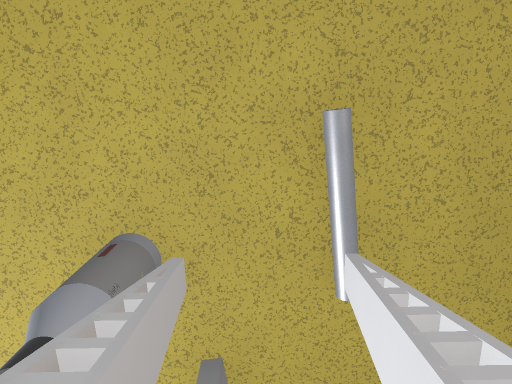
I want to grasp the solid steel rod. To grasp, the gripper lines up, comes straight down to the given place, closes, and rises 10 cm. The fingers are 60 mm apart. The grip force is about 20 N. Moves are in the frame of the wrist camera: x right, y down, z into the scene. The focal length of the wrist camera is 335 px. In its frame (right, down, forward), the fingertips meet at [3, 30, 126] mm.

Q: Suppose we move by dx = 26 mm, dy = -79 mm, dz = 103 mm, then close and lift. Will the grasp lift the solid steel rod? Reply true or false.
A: false
